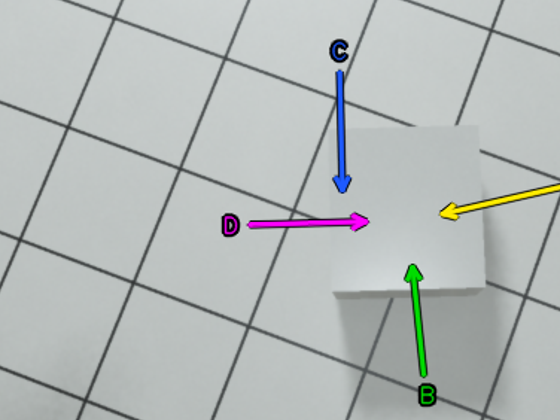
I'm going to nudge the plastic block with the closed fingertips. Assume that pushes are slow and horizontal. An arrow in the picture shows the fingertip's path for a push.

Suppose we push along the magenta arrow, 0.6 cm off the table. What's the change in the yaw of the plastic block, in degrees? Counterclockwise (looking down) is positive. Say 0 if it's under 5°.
0

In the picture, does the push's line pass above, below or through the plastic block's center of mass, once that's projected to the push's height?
Through it

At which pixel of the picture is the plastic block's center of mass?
[404, 215]

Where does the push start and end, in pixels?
From [250, 224] to [365, 221]
